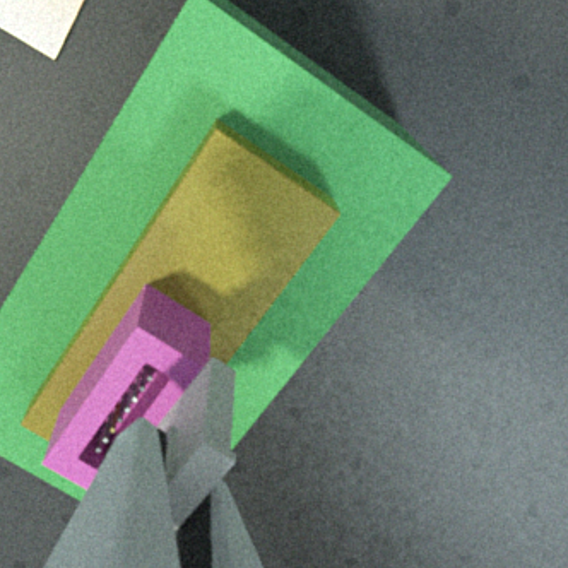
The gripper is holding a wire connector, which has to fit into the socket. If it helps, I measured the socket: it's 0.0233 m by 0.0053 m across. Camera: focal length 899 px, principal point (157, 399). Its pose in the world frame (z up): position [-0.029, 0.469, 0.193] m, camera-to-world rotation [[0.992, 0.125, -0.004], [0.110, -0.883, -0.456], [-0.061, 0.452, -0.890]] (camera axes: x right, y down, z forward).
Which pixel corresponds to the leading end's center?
(186, 410)
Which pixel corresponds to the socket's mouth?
(122, 419)
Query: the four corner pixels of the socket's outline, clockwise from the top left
(145, 361), (171, 377), (101, 473), (76, 458)
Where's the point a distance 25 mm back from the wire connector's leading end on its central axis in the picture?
(173, 494)
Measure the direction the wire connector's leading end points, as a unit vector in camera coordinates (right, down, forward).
[0.11, -0.49, 0.87]
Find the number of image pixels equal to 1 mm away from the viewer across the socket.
5.0
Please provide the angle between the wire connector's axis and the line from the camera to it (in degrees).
30 degrees
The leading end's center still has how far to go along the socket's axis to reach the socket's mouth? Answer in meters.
0.0008 m
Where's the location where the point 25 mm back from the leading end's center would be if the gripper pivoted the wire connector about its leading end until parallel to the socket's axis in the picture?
(181, 488)
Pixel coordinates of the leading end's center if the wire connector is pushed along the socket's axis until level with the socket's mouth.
(186, 408)
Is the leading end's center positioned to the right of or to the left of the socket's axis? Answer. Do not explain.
Right
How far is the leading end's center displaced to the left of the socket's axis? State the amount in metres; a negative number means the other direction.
-0.0108
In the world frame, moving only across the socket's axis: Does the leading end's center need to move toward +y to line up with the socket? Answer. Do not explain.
No
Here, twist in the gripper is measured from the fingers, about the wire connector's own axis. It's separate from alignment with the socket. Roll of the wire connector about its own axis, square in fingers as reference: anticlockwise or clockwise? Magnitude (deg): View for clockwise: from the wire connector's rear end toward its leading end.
Anticlockwise, 11 degrees
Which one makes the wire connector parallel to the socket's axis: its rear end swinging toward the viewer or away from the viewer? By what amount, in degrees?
Toward, 3 degrees
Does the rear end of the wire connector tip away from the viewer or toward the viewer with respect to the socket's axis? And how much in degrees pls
Away, 3 degrees
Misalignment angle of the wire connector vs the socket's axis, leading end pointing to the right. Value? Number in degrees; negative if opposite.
2
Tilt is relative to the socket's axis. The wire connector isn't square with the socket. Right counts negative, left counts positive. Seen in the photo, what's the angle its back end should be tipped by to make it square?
-2°
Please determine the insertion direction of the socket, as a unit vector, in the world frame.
[0.00, 0.00, -1.00]
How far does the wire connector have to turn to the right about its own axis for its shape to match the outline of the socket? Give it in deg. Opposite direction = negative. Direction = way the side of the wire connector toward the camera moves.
-1
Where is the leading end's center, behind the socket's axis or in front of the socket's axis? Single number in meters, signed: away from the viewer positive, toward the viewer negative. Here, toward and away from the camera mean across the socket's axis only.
-0.0038
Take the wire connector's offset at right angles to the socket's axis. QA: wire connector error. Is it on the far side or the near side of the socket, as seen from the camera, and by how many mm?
Near side, 3.8 mm
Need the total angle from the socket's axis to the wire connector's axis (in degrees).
4 degrees
